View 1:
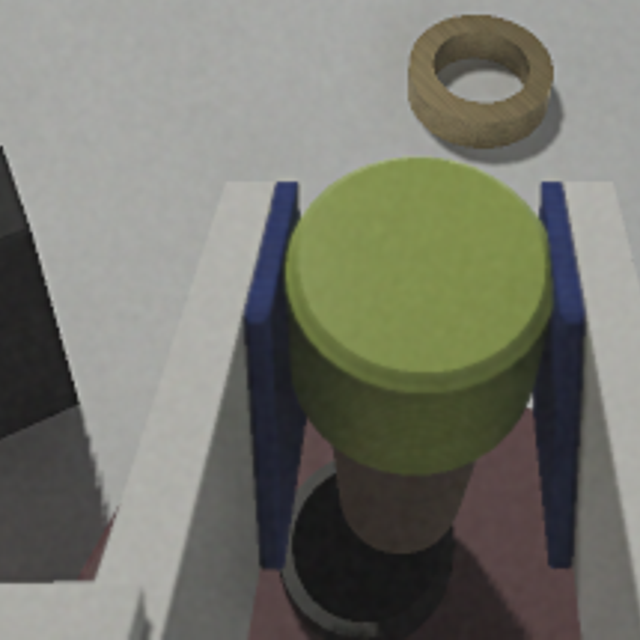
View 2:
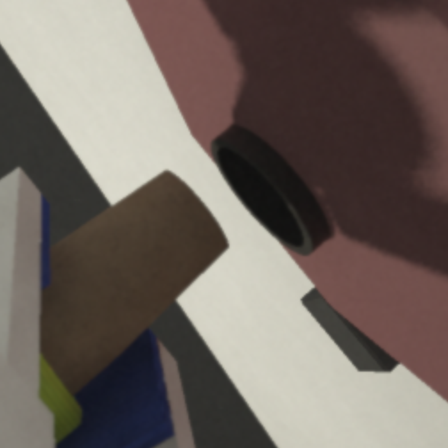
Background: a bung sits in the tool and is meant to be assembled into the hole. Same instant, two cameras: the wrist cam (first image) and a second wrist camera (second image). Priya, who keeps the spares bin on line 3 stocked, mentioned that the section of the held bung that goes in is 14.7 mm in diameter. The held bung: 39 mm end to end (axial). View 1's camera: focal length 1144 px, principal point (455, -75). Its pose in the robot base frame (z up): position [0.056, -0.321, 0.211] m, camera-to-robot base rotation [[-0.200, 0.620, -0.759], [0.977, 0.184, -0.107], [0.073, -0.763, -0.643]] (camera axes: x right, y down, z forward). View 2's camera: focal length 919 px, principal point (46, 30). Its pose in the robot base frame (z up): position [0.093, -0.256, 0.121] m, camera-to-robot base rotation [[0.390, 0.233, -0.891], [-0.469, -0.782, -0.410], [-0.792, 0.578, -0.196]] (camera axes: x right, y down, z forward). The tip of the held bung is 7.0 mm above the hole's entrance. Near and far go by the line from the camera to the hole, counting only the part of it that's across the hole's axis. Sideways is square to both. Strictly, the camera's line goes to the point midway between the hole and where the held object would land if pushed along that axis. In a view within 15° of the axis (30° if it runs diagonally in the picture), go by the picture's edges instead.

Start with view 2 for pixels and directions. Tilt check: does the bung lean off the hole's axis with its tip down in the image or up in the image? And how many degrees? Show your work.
Tip at (195, 209)
20 mm back along its center line: (66, 314)
If it were straight, that would be at (66, 314)
The difference has a component of 0.0 px up in the image
At about 8.8 px/mm, that's 0.0 / 8.8 = 0.0 mm
Its rear end leans asin(0.0 / 20) = 0° that way
Answer: 0 degrees

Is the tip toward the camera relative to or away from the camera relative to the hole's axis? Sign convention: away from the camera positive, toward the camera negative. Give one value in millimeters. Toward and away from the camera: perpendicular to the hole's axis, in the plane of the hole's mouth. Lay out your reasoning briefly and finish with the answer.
View 2: tip at (195, 209), hole at (259, 197)
View 1: tip at (400, 488), hole at (367, 539)
Let g be the gap along the axis, d the offset away from view 2's camera, and s the offset downward in view 2
s ≈ -3.6 mm
In view 2 it looks 6.8 mm out along the axis: 0.96 g + 0.26 d = 6.8
In view 1 it looks 4.5 mm out along the axis: 0.37 g + 0.82 d - 0.45 s = 4.5
Solving: g = 7.0 mm, d = 0.4 mm
Answer: +0.4
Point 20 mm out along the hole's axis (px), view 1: (372, 445)
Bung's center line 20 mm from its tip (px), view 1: (410, 385)
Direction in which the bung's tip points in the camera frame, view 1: [-0.07, 0.76, 0.64]
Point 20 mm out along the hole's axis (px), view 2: (131, 301)
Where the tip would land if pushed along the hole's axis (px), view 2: (238, 174)
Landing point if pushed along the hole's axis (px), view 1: (398, 519)
